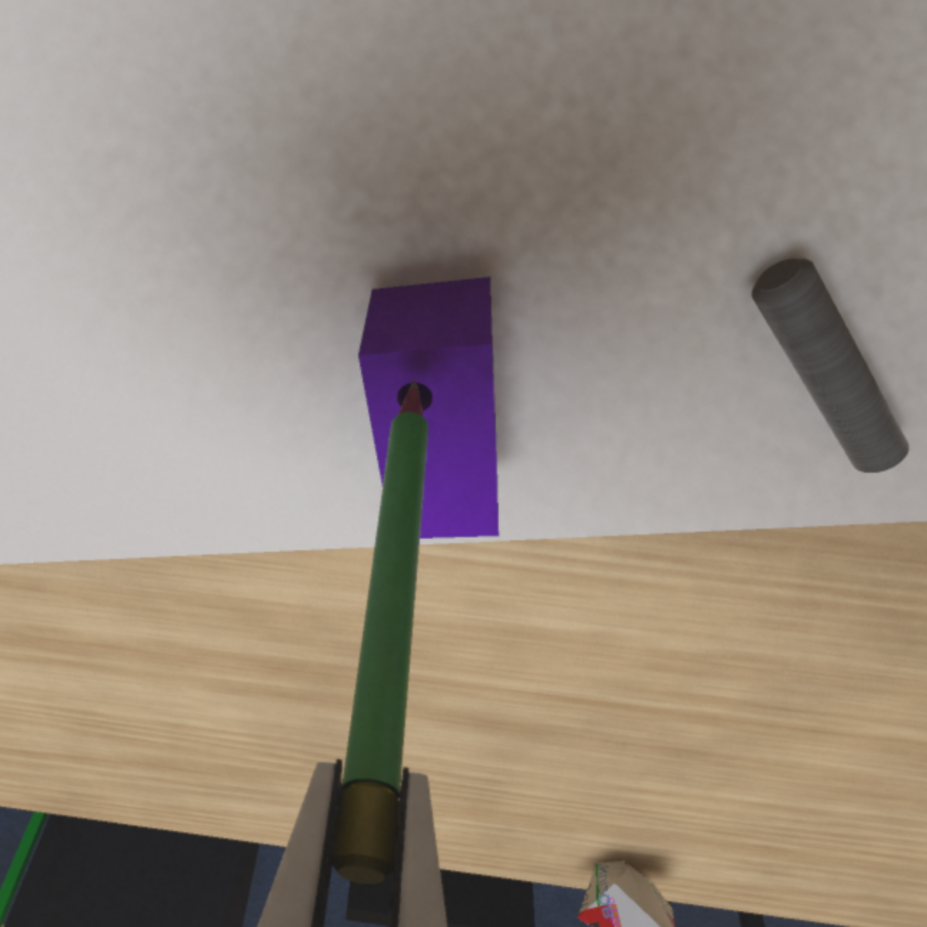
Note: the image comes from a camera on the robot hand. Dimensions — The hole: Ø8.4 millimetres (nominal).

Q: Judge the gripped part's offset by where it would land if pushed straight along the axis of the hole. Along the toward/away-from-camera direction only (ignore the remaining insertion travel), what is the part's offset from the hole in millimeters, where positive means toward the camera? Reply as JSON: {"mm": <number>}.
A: {"mm": 6.3}
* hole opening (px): (414, 397)
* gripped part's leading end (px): (414, 381)
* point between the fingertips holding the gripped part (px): (371, 783)
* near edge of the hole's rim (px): (416, 382)
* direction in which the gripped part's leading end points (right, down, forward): [0.12, -0.72, 0.68]
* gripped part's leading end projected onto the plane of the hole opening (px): (415, 374)
